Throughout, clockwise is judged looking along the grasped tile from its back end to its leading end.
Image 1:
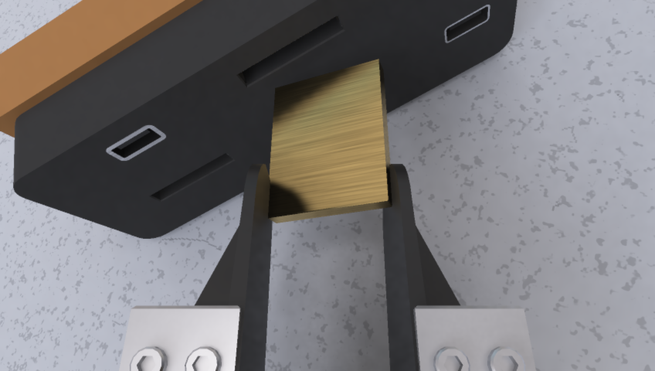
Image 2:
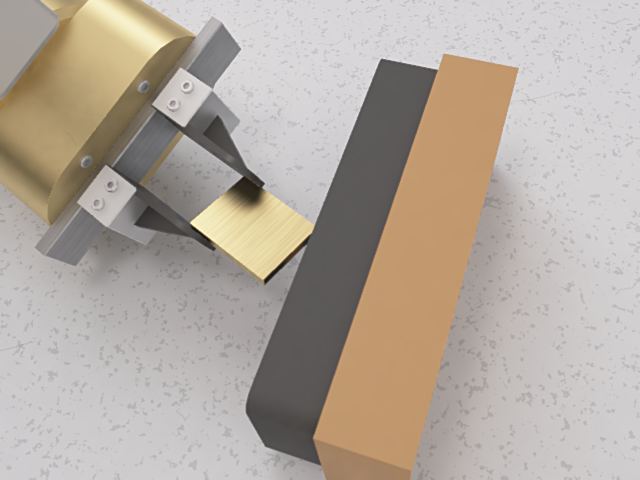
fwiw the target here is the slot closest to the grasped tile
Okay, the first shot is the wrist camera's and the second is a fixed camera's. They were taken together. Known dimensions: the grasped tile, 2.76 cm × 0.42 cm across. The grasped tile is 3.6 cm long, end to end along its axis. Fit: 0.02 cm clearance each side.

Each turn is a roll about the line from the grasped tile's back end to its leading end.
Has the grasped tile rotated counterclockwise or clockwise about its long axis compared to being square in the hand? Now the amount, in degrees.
Counterclockwise, 23°

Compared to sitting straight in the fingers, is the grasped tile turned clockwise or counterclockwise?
Counterclockwise

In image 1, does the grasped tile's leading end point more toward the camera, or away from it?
Away
